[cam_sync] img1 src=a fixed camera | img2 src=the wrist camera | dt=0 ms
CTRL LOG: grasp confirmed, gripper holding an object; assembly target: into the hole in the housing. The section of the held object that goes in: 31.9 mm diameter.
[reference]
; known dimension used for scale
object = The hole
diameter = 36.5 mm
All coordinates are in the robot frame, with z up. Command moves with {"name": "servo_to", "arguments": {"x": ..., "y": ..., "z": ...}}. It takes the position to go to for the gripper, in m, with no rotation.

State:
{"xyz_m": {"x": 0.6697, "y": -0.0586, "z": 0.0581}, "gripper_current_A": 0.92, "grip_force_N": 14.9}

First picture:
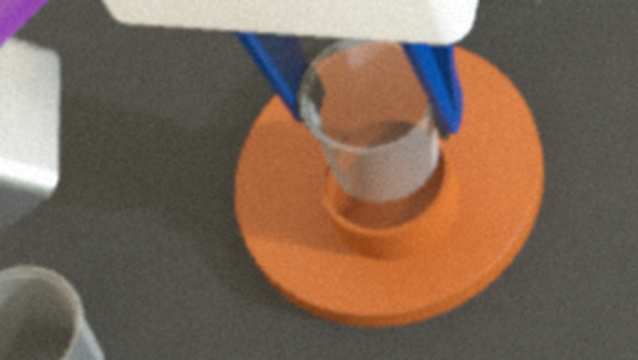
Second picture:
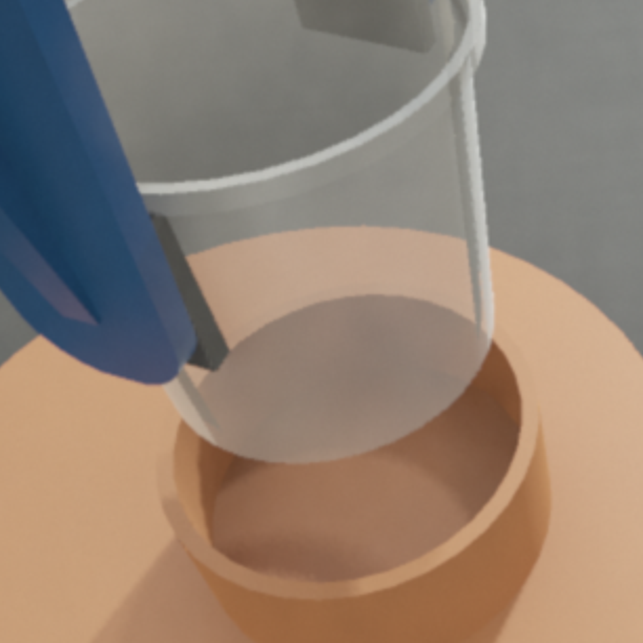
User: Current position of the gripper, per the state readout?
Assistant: {"x": 0.6697, "y": -0.0586, "z": 0.0581}
